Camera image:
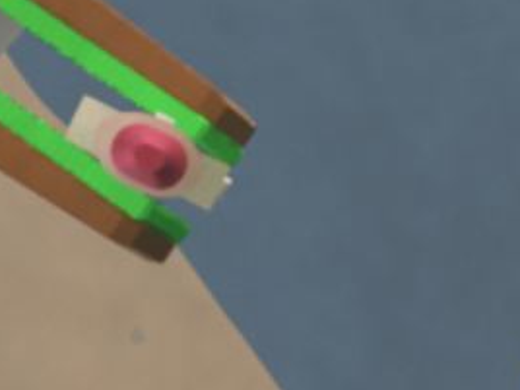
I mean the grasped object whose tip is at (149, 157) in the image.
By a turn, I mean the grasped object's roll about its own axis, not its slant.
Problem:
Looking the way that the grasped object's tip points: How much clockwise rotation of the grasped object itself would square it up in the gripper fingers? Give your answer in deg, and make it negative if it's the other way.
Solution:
-9
